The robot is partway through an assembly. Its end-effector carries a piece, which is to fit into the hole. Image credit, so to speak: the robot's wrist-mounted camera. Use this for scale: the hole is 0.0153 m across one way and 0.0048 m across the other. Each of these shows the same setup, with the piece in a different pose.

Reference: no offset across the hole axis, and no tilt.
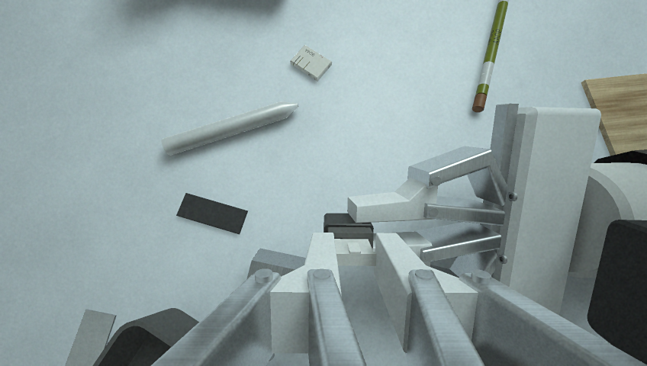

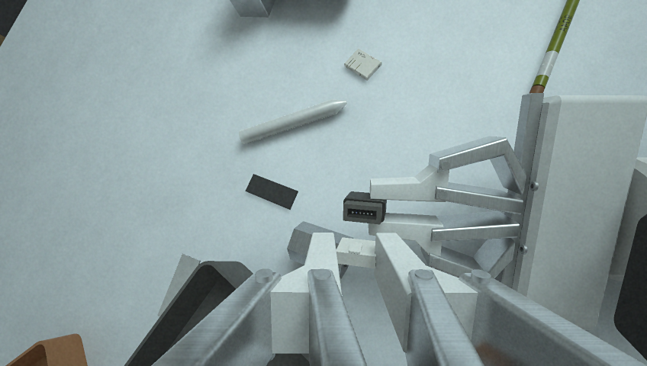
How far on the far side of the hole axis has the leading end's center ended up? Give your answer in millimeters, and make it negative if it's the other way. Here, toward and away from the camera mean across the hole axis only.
4.2
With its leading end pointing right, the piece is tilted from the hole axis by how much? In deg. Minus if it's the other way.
-1

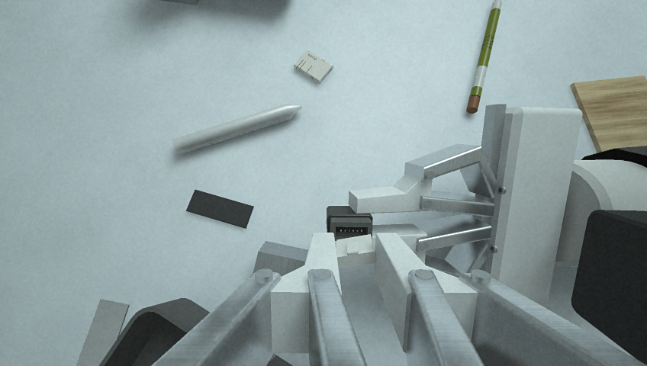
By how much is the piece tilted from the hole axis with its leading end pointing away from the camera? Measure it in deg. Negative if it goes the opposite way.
-3
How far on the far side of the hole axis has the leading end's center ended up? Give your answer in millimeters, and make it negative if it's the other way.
0.0
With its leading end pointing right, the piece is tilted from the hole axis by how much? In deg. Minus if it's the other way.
8

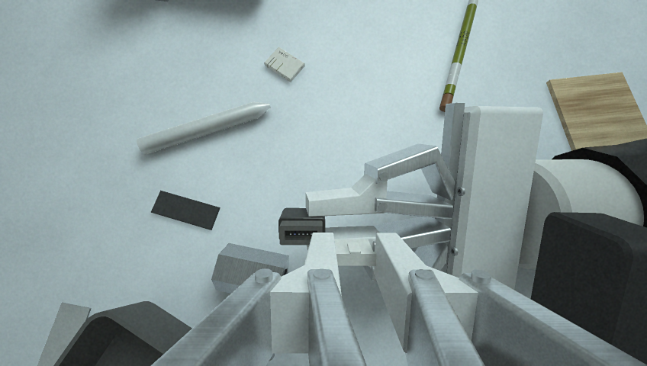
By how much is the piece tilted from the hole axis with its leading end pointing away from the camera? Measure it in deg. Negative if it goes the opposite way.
0
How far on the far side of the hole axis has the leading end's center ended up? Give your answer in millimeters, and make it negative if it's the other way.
1.9
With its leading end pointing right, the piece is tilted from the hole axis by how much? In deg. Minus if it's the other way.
0

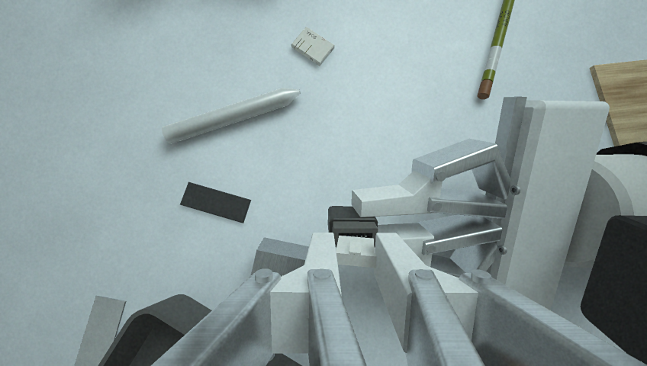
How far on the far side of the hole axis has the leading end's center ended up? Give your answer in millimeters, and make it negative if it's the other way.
0.0
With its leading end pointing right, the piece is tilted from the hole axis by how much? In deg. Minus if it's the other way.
9

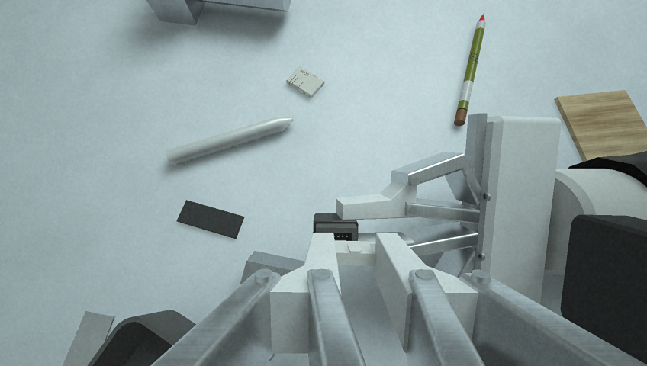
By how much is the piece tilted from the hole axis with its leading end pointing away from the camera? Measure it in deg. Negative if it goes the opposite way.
0
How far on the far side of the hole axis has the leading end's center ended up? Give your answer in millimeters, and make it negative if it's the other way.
1.4
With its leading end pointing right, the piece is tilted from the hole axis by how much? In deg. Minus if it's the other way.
0

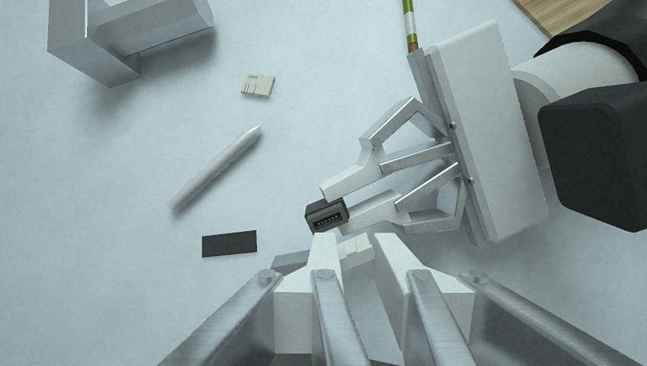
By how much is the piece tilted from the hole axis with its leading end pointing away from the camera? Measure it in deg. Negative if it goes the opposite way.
-1
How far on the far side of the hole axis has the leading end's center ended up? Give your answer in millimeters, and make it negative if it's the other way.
3.9
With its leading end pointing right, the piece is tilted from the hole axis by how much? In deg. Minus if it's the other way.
3
